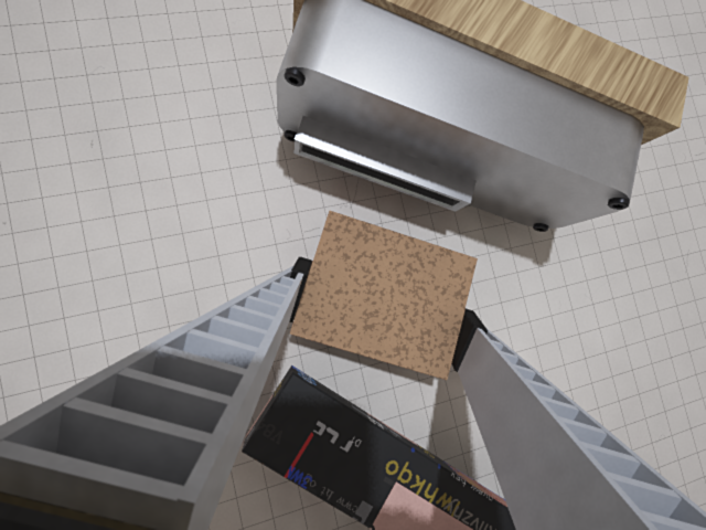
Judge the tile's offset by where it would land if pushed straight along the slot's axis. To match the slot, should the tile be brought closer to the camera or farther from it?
Closer
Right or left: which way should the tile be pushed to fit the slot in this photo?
It should be pushed to the left.
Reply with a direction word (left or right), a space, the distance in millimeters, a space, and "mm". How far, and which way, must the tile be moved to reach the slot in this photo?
left 13.0 mm
